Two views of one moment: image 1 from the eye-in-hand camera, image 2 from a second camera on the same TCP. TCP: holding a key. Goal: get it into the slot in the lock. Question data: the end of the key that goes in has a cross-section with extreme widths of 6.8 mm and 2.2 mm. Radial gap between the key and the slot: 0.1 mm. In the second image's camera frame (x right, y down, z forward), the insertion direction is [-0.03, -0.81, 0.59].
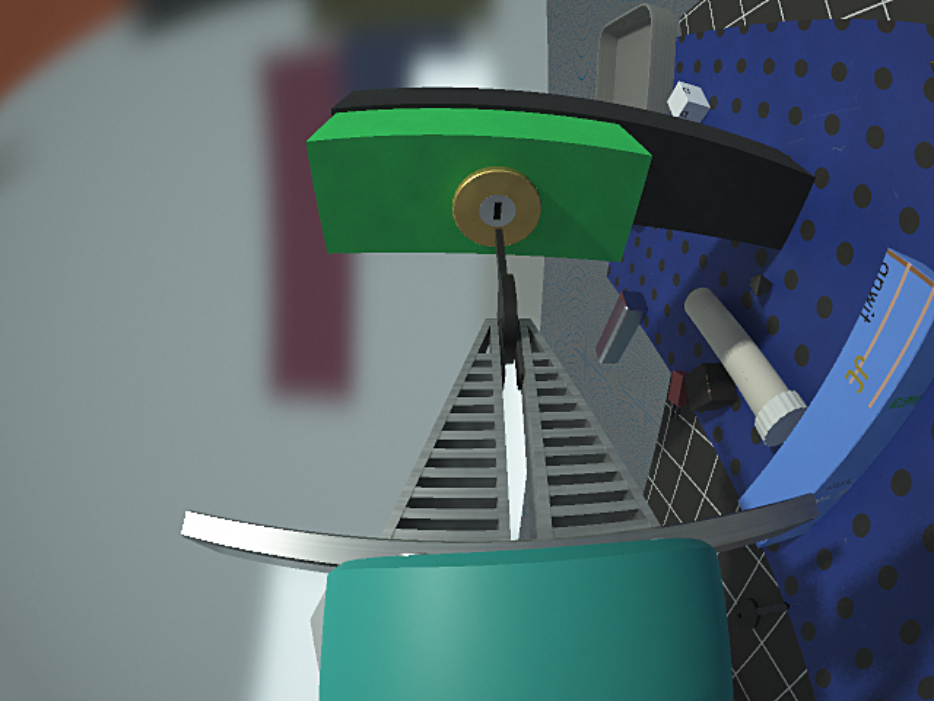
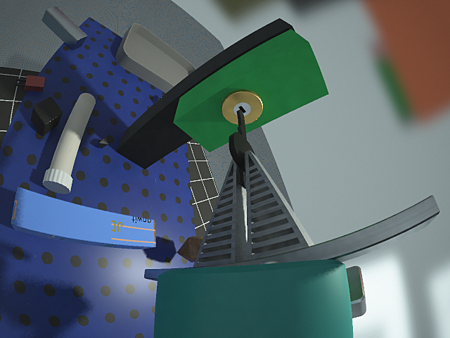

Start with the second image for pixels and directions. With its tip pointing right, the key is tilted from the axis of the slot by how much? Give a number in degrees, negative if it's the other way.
1
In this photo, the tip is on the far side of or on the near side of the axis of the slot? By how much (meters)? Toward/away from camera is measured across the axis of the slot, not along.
0.0040 m to the near side
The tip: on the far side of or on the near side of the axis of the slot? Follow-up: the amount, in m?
0.0040 m to the near side
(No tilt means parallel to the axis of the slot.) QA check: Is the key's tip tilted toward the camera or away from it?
The tip is tilted 3° away from the camera.
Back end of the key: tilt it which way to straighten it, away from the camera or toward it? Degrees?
Away from the camera, 3°
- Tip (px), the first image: (498, 232)
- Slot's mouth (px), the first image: (497, 211)
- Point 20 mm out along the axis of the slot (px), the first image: (501, 242)
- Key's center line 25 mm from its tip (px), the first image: (502, 280)
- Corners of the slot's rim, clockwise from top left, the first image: (494, 202), (501, 202), (500, 219), (493, 219)
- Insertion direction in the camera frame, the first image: [0.00, -0.75, 0.66]
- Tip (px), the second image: (239, 110)
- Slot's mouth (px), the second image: (242, 109)
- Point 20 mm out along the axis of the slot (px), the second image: (245, 127)
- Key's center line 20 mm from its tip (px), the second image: (241, 128)
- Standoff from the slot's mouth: 0.0066 m
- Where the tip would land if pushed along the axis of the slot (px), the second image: (238, 105)
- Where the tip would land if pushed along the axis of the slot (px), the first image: (496, 222)
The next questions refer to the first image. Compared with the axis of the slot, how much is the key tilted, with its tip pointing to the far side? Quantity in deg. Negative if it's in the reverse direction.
-3
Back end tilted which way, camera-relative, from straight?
Away from the camera.
